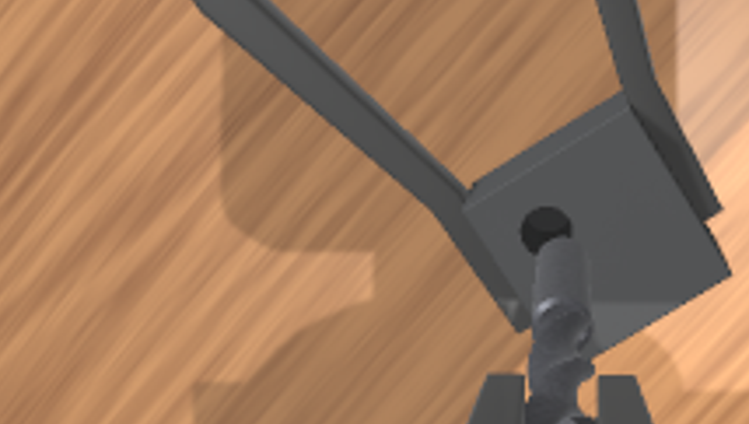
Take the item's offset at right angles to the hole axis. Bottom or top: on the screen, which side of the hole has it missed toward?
bottom
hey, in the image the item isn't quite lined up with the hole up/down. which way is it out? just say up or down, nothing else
down
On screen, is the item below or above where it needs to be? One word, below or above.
below
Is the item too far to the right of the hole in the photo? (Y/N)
Y
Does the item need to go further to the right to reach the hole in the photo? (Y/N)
N
